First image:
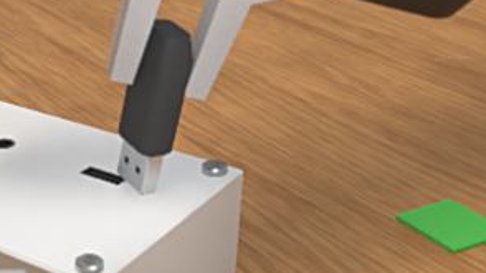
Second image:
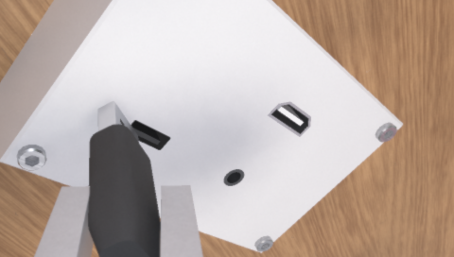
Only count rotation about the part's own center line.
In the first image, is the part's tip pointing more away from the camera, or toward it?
Away

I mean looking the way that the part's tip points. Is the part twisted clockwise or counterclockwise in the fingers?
Counterclockwise

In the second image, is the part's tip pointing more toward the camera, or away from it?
Away

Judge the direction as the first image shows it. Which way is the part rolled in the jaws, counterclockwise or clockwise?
Counterclockwise
